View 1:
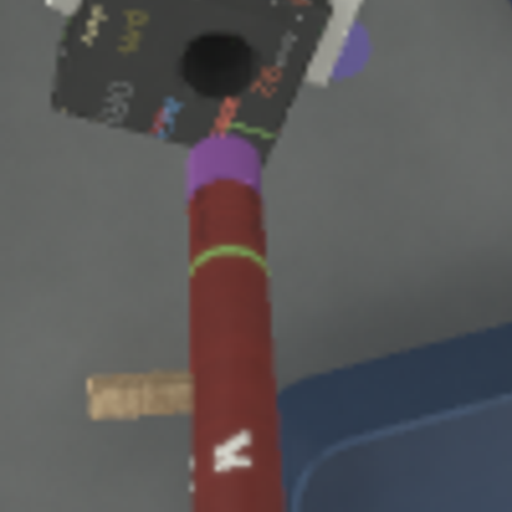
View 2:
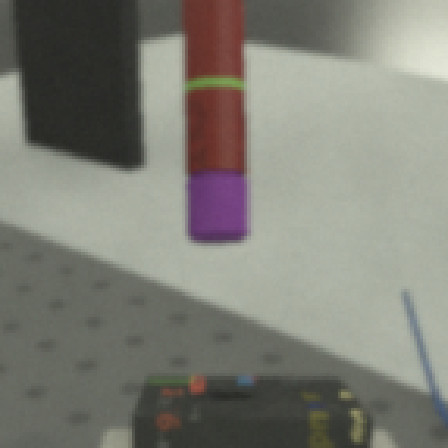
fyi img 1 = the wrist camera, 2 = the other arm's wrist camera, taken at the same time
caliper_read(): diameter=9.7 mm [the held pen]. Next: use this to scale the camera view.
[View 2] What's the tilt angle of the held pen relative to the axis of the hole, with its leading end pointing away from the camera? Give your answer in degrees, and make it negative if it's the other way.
-6.4
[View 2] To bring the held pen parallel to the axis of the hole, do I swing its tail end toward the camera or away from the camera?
toward
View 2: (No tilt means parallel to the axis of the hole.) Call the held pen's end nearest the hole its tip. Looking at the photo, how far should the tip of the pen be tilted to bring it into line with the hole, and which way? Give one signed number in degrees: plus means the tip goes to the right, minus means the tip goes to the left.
-2.1°
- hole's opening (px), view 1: (219, 69)
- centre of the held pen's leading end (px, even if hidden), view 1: (223, 158)
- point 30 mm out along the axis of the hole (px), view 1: (226, 173)
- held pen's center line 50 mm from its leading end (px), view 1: (235, 435)
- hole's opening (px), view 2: (219, 392)
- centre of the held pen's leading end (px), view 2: (218, 241)
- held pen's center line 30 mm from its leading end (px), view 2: (214, 55)
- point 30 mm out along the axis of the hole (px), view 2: (221, 198)
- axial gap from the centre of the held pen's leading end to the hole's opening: 23.4 mm
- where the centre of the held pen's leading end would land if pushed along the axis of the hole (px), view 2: (216, 390)
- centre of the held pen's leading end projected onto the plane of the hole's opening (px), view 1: (218, 78)
